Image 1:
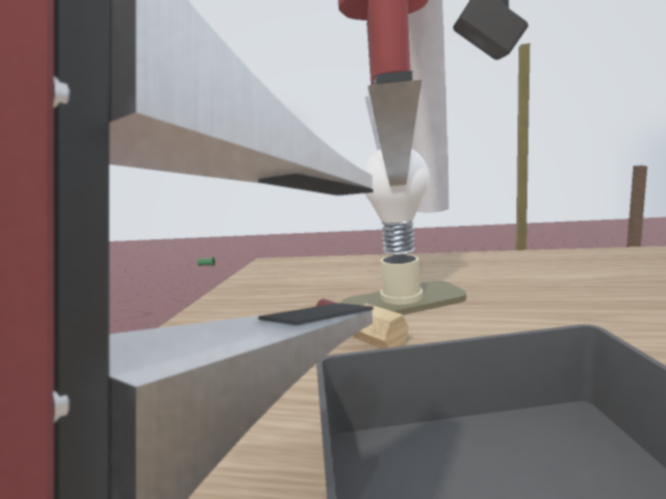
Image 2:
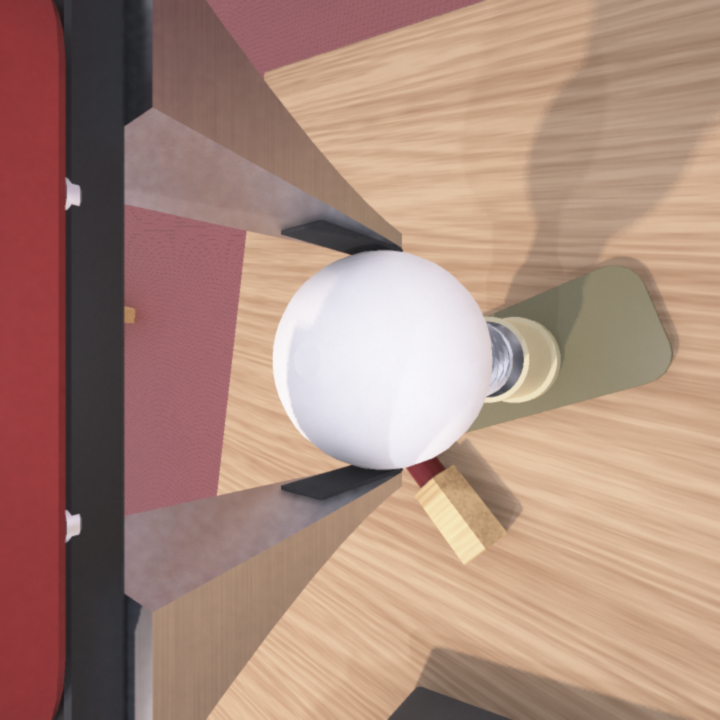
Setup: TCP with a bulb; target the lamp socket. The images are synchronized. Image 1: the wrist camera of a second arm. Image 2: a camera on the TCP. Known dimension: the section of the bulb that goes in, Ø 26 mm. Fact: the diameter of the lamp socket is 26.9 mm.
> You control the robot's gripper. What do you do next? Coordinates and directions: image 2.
It's lined up and straight, so guide it straight in.
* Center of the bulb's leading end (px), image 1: (399, 251)
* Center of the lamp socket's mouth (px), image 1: (399, 259)
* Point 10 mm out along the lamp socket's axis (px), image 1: (398, 247)
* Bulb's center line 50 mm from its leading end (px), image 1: (395, 188)
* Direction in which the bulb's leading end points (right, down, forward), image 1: [0.09, 0.97, 0.25]
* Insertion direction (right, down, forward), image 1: [0.09, 0.97, 0.24]
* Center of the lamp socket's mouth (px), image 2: (485, 359)
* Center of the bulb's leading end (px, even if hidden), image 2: (477, 360)
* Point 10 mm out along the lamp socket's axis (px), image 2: (473, 359)
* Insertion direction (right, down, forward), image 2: [0.61, 0.00, 0.79]
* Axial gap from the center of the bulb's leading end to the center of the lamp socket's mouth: 6.9 mm
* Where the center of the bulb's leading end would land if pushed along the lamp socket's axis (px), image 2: (485, 360)
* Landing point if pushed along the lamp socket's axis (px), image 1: (399, 259)
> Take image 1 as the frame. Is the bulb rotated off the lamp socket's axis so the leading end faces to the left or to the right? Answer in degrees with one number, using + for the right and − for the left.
-0.1
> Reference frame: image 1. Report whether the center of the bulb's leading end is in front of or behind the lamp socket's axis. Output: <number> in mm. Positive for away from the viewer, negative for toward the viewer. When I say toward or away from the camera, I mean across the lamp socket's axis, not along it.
-0.1
